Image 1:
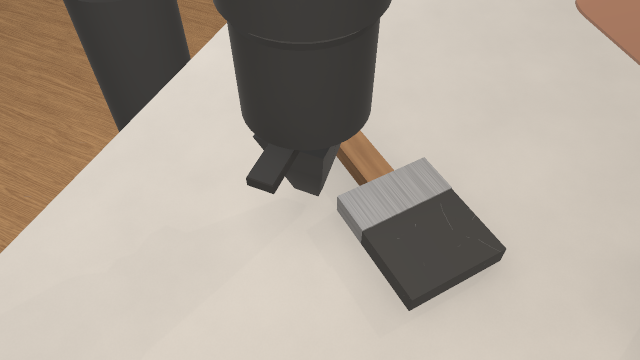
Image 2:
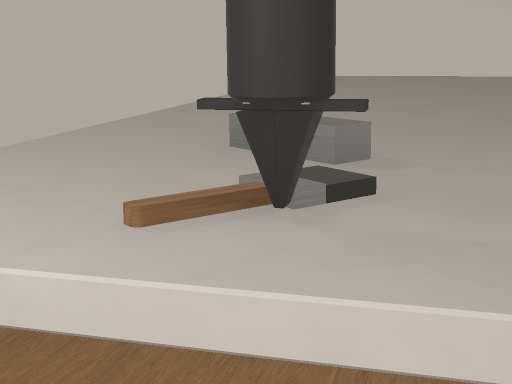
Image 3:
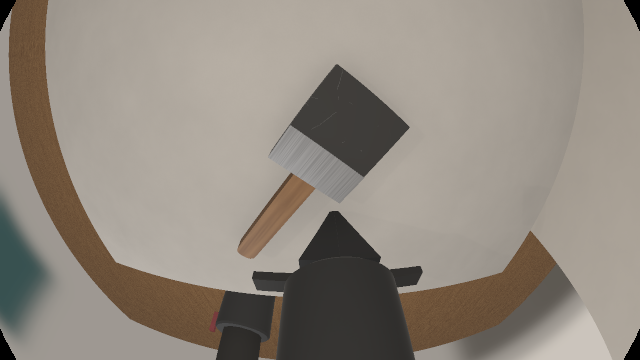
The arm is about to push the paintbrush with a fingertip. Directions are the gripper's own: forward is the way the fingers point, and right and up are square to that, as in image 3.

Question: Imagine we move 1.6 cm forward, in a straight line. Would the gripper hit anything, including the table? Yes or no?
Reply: Yes
